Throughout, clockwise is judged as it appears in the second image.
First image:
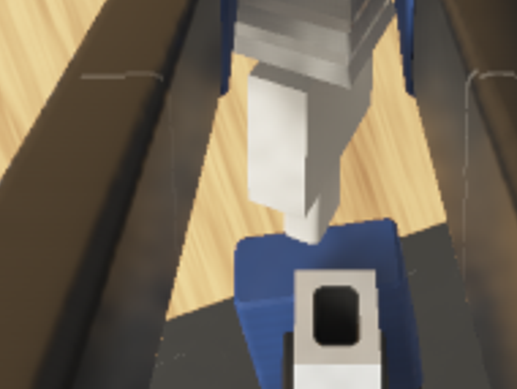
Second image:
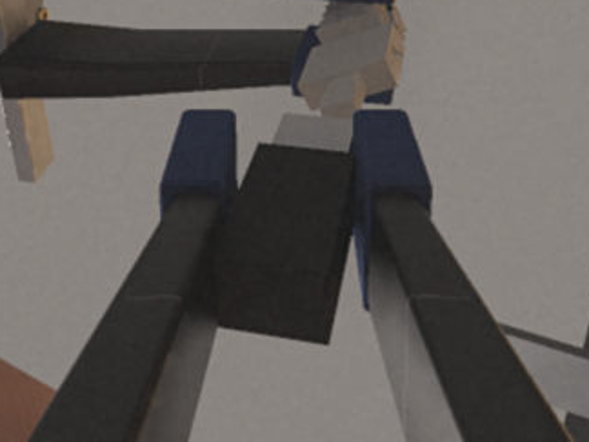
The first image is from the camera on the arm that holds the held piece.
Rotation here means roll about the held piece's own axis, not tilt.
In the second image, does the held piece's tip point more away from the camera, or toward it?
toward

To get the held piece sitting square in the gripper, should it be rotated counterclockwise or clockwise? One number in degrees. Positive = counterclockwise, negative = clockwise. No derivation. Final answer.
-24

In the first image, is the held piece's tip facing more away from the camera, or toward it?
away
